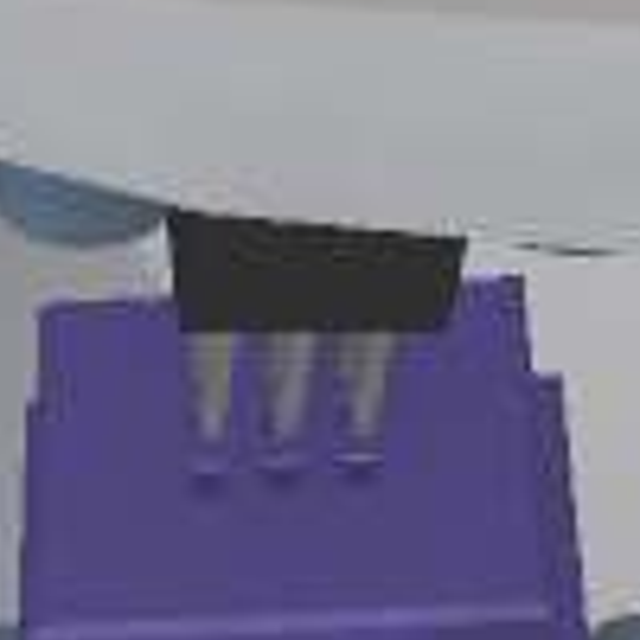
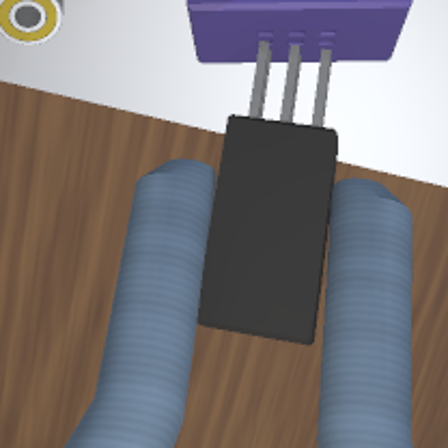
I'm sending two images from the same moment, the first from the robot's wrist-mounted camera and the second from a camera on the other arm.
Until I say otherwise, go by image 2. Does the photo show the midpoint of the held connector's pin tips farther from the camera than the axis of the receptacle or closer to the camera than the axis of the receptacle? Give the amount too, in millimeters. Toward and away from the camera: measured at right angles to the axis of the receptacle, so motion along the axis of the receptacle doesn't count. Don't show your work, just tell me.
1.5 mm farther

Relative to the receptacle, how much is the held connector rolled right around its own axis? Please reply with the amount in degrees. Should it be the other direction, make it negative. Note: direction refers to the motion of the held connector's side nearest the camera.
-5

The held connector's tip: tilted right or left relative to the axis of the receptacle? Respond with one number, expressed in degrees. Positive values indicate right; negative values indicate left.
10

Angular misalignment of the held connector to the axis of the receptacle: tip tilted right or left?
right
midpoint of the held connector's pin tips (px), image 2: (296, 51)
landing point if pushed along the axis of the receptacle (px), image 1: (282, 411)
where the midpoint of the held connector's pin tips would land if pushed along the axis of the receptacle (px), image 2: (296, 43)
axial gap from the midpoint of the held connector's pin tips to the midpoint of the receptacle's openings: 0.7 mm
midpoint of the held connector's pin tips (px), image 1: (281, 399)
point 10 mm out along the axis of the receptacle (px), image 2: (300, 160)
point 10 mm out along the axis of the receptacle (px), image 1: (263, 249)
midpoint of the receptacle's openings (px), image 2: (296, 37)

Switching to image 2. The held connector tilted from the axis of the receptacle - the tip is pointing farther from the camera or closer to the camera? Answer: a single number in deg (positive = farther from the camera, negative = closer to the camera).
-1
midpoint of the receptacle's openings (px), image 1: (283, 445)
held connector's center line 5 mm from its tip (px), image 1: (297, 300)
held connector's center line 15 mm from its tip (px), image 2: (269, 235)

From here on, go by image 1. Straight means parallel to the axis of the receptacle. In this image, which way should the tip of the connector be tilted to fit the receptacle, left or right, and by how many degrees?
Right, 10 degrees

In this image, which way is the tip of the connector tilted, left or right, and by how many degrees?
Left, 10 degrees
